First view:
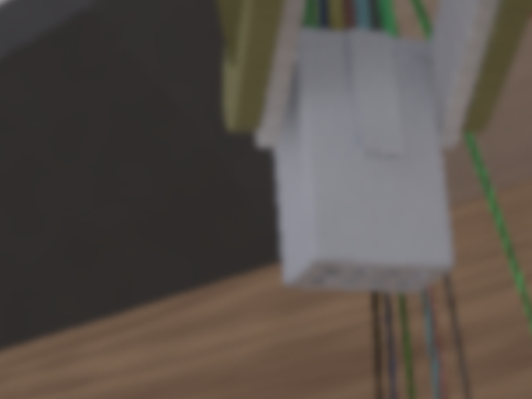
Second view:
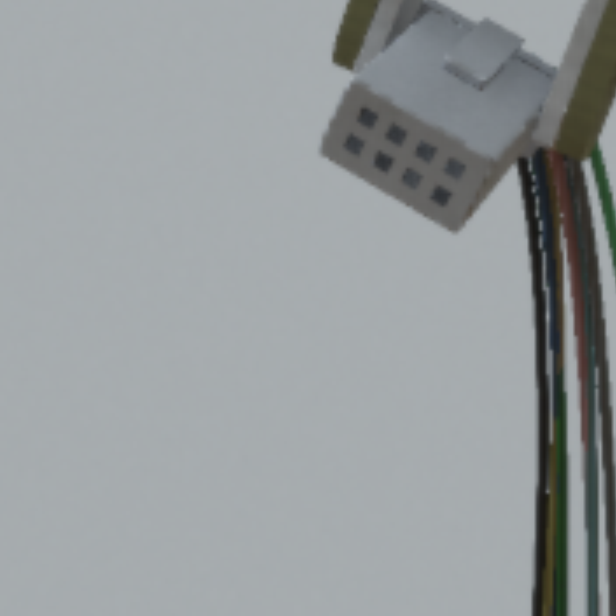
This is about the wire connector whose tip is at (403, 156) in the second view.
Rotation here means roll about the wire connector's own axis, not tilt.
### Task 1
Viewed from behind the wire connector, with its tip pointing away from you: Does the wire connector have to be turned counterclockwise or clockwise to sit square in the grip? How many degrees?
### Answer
clockwise, 9°
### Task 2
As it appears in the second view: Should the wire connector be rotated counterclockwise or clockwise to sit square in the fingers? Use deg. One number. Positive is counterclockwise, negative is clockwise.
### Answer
9
